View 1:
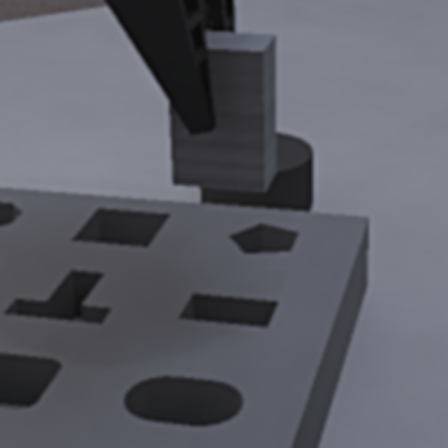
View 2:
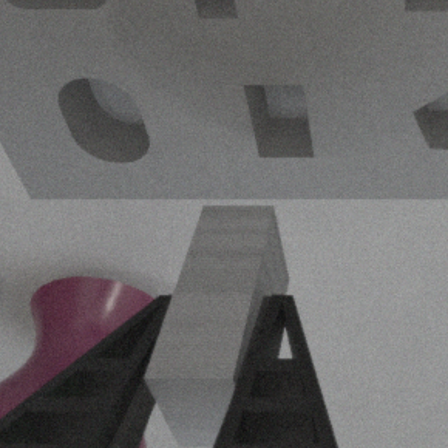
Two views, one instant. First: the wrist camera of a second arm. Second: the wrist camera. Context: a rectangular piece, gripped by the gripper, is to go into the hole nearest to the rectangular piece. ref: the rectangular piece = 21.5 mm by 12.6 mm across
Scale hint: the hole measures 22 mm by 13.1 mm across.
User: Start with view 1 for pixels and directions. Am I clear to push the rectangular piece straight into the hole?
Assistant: Yes. It's lined up and straight, so slide it straight in.
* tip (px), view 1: (225, 177)
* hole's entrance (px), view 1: (229, 310)
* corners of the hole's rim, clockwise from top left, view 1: (192, 293), (279, 301), (267, 327), (178, 318)
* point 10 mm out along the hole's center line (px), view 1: (228, 273)
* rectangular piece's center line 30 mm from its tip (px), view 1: (221, 51)
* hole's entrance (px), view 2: (280, 122)
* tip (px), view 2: (248, 244)
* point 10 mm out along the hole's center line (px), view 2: (272, 153)
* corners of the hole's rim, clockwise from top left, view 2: (243, 85), (303, 85), (314, 157), (259, 157)
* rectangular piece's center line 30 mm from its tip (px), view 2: (208, 398)
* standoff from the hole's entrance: 34.7 mm
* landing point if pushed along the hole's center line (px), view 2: (280, 122)
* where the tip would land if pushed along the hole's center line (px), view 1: (229, 310)
